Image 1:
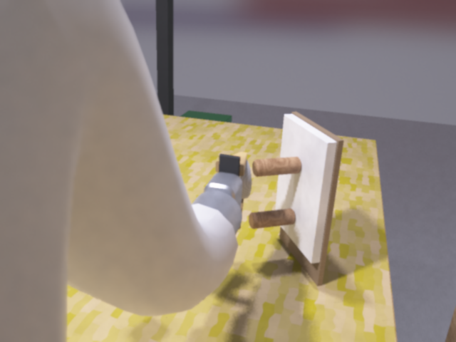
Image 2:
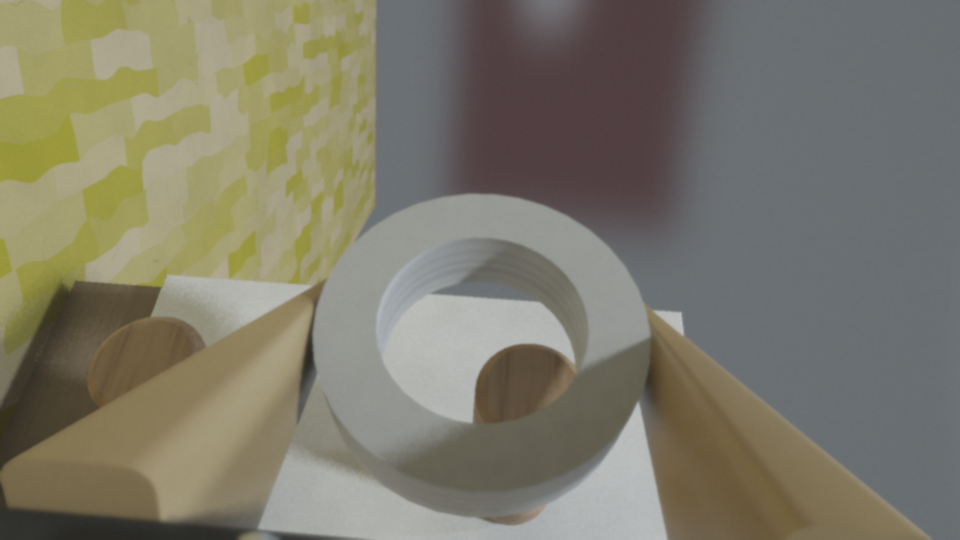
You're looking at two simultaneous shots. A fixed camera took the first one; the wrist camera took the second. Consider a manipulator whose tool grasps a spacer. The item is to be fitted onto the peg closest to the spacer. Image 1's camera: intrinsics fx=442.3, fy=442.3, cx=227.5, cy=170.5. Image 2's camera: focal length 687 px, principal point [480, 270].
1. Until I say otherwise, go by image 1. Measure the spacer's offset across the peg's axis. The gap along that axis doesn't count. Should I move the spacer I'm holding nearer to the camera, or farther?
I should move it nearer.

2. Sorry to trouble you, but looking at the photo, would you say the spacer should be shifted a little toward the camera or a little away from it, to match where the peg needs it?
toward

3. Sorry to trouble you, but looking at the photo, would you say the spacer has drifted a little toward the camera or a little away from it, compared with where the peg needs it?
away

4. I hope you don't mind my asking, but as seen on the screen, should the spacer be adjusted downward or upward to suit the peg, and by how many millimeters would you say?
Upward, 10.7 mm

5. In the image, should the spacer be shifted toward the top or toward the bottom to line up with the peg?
Toward the top
